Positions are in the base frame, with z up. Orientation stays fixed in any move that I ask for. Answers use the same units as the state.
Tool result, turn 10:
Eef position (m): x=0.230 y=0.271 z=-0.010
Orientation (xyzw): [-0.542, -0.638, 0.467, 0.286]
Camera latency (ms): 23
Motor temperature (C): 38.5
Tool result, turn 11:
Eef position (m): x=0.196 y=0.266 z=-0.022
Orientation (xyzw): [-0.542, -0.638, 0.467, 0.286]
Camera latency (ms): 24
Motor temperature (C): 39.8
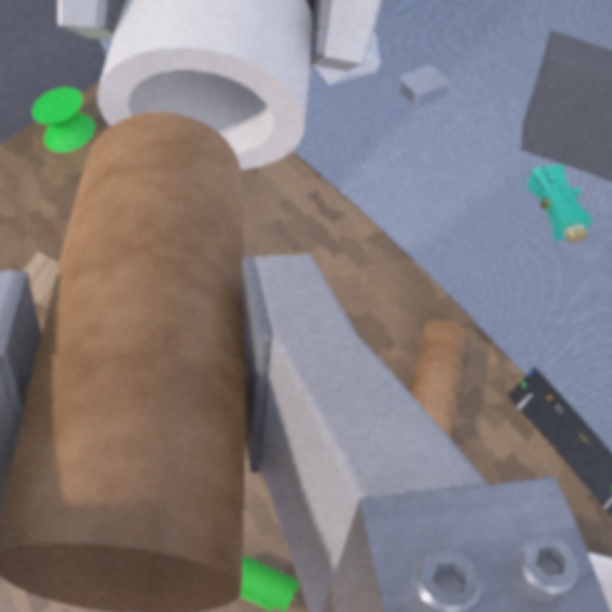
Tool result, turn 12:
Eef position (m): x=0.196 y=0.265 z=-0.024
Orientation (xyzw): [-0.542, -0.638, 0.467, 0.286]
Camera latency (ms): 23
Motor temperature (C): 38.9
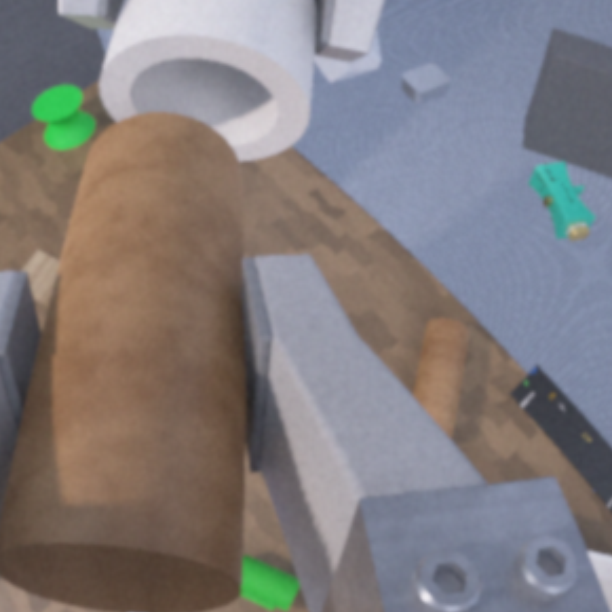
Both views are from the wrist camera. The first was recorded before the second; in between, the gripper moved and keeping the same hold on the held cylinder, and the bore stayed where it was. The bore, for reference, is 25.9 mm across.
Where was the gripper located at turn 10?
x=0.230 y=0.271 z=-0.010
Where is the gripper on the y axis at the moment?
0.265
